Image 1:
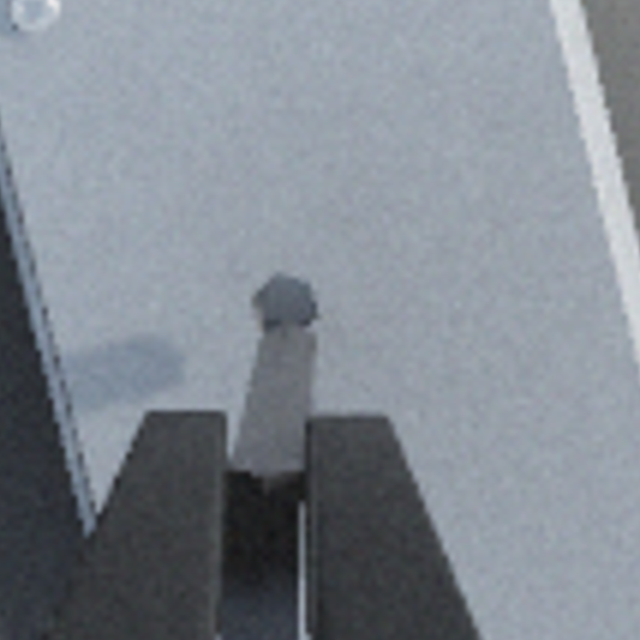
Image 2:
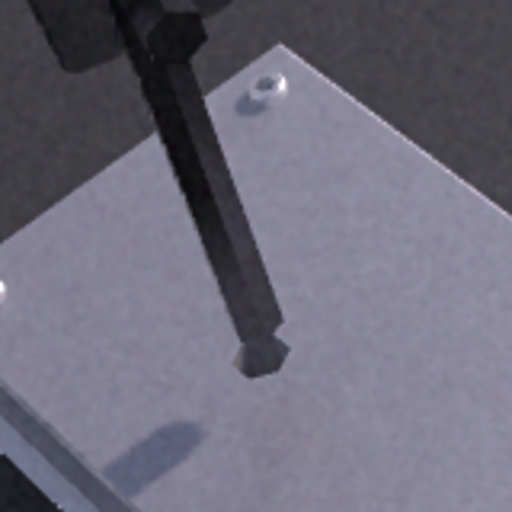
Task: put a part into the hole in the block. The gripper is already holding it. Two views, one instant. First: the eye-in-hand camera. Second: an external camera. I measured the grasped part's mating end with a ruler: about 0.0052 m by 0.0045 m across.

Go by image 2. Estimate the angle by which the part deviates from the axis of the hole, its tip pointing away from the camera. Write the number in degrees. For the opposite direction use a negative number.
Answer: 0
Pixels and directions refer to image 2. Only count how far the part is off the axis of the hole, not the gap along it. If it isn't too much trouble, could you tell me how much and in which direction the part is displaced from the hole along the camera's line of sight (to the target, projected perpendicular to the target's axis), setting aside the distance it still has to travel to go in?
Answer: 2.3 mm toward the camera
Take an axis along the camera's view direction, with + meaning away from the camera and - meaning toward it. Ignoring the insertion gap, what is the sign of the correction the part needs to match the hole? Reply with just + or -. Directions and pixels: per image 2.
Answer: +
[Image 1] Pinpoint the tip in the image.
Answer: [288, 351]
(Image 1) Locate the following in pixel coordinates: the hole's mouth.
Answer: [284, 307]
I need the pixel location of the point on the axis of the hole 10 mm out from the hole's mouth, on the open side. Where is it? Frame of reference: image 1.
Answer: [280, 329]
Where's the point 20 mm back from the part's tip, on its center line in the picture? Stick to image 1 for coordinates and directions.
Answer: [279, 406]
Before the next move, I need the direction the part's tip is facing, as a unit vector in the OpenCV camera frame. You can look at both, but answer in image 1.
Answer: [0.03, -0.05, 1.00]
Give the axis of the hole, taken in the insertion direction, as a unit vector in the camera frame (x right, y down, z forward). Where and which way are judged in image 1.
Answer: [0.03, -0.05, 1.00]
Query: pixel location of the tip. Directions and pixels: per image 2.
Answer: [258, 324]
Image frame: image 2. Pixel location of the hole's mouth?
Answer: [261, 356]
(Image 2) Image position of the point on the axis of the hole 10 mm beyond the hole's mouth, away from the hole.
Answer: [233, 283]
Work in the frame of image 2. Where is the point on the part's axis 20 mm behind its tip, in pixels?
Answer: [199, 168]
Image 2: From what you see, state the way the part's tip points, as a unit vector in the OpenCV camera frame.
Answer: [0.22, 0.52, 0.83]
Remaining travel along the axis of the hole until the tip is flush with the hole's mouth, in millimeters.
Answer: 6.2 mm
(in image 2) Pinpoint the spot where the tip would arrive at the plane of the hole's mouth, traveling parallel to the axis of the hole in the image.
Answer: [275, 369]
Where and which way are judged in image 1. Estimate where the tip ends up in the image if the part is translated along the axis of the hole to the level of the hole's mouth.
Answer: [290, 336]
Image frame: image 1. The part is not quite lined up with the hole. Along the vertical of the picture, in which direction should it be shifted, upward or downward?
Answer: Upward
